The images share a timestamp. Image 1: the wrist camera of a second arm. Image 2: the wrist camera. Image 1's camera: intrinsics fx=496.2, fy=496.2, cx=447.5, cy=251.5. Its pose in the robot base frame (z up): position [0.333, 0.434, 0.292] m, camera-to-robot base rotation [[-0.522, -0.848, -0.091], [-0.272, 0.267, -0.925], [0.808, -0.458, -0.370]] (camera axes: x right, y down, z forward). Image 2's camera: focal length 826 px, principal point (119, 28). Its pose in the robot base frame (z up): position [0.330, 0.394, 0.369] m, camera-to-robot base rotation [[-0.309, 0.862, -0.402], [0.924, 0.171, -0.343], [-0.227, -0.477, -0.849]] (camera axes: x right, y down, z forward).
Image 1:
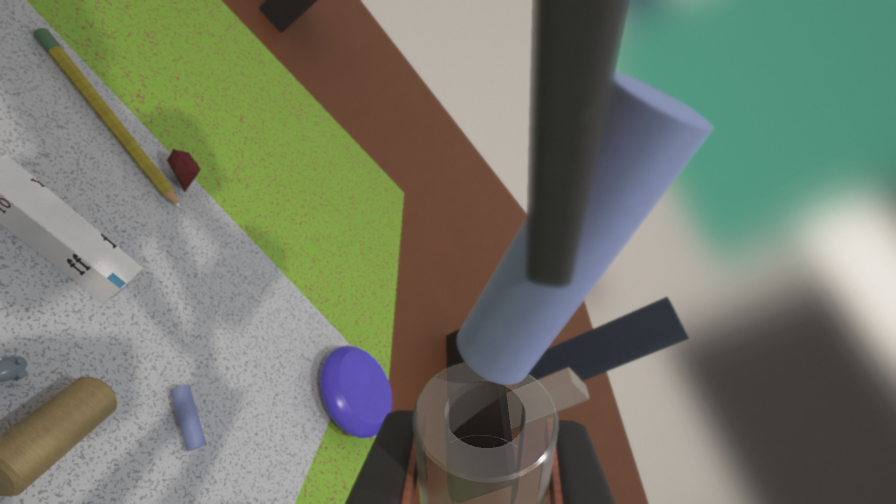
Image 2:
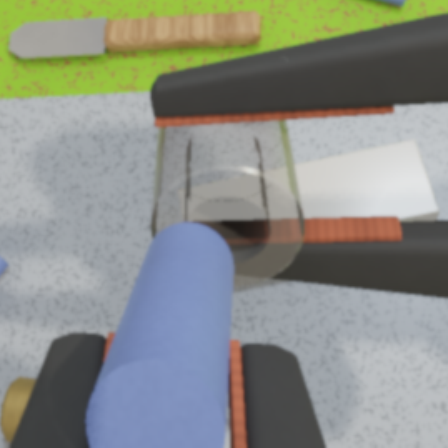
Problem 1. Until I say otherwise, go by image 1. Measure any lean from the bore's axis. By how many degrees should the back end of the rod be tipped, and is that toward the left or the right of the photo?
23.3°, toward the left.

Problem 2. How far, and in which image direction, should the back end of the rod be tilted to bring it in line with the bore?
23.3° to the left

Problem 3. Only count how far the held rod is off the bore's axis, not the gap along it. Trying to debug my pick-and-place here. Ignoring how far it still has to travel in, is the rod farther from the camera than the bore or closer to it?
Farther

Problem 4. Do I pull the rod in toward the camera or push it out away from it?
Pull it in toward the camera, 4.9 mm.

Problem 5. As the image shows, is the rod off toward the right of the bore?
Yes

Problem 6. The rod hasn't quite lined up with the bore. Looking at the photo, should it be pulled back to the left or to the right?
It should be pulled back to the left.
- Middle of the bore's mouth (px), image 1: (485, 412)
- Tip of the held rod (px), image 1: (493, 351)
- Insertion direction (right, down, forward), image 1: [0.02, 0.83, 0.56]
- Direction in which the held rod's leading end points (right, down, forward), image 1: [-0.38, 0.75, 0.55]
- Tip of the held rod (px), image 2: (189, 266)
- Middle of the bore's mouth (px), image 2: (227, 230)
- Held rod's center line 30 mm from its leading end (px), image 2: (165, 379)
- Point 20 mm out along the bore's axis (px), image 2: (233, 350)
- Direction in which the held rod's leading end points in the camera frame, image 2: [0.15, -0.05, 0.99]
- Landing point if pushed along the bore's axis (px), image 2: (189, 229)
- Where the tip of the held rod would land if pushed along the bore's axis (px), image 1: (491, 385)

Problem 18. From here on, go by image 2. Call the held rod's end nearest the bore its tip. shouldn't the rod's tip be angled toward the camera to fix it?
yes

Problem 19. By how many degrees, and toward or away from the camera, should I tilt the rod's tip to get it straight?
23.1 degrees, toward the camera.

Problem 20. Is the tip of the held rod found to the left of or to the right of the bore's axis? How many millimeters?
Left, 4.9 mm
